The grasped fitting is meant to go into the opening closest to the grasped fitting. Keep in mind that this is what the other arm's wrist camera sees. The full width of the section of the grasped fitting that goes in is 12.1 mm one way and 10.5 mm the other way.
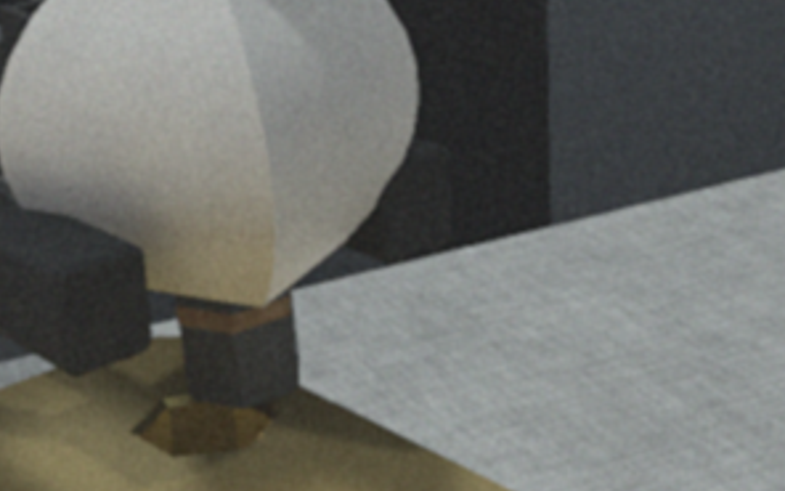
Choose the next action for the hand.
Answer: Twist the grasped fitting 21.3 degrees clockwise, as seen from its top. Move the grasped fitting 4 mm to the left and 6 mm toward the viewer. Then slide it straight in.
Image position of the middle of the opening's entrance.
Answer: (205, 422)
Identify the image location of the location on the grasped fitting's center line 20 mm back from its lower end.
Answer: (220, 188)
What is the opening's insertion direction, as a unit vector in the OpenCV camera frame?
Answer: [0.08, 0.90, 0.42]
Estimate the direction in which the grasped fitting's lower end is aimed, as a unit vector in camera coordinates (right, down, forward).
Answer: [0.11, 0.89, 0.44]
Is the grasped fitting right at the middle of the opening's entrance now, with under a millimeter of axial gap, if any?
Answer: yes
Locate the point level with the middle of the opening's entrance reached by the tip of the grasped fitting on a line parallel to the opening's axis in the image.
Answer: (246, 388)
